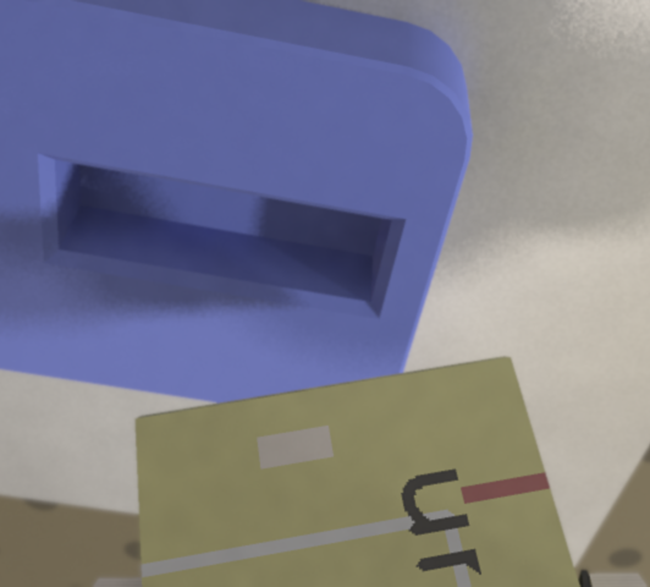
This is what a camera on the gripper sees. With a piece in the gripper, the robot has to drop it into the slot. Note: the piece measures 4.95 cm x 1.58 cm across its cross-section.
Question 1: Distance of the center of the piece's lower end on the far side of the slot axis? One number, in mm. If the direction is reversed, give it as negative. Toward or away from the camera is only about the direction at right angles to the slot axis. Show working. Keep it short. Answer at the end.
Leading end at [328, 408], slot at [220, 241]
Gap along the axis ≈ 25.3 mm
Pushed straight in, it lands at [338, 292]
Its miss has a component of 29.3 px further from the camera
Scale that way ≈ 5.0 px/mm
Offset = 29.3 / 5.0 = 5.9 mm
Answer: 5.9

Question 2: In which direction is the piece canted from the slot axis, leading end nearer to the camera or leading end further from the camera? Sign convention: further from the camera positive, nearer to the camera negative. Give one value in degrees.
-16

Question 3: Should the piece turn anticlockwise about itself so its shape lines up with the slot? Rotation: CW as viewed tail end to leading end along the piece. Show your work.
Across its leading end, its midline runs from [152, 437] to [497, 380]
Matched to the slot, that would run from [148, 421] to [489, 397]
So it's rolled about 13° anticlockwise
Answer: No

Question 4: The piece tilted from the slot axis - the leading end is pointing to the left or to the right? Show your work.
Leading end at [328, 408]
20 mm back along its center line: [352, 551]
If it were straight, that would be at [317, 530]
The difference has a component of 42.3 px to the right
At about 8.05 px/mm, that's 42.3 / 8.05 = 5.3 mm
Its tail end leans asin(5.3 / 20) = 15° that way, so its leading end points to the left
Answer: Left
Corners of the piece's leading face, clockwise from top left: [140, 415], [504, 355], [491, 402], [163, 457]
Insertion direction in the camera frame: [0.03, -0.64, 0.77]
